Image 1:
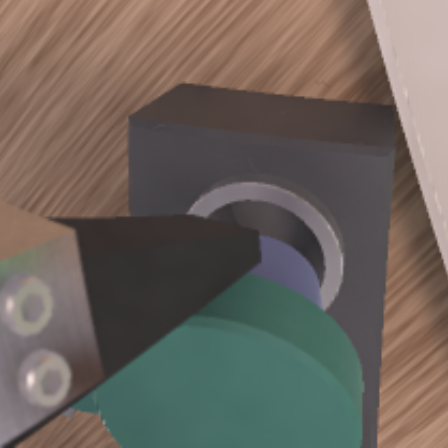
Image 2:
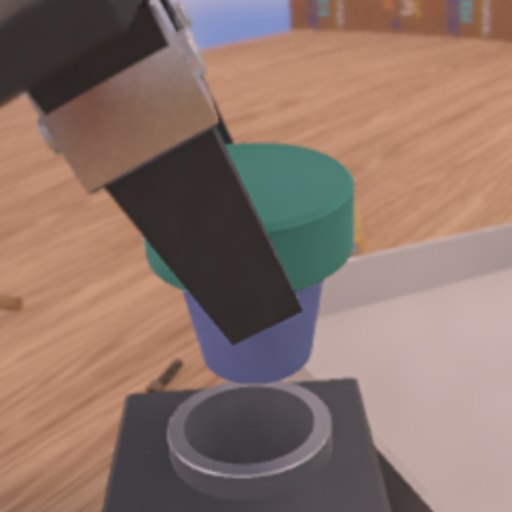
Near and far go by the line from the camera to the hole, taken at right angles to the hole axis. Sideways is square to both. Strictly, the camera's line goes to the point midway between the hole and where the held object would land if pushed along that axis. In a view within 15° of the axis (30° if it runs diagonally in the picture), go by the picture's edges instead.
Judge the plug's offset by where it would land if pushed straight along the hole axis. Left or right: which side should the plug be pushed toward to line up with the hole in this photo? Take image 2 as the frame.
left

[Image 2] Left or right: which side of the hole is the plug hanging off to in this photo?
right

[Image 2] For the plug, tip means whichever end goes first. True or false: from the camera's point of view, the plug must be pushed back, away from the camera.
False

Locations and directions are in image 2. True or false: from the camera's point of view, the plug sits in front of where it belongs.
False

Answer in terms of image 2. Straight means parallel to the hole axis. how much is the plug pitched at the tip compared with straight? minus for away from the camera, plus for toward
-6°

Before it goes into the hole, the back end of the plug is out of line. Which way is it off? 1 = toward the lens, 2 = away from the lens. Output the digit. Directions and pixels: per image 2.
1

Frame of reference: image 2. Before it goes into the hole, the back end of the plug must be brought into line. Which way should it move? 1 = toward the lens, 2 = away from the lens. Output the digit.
2
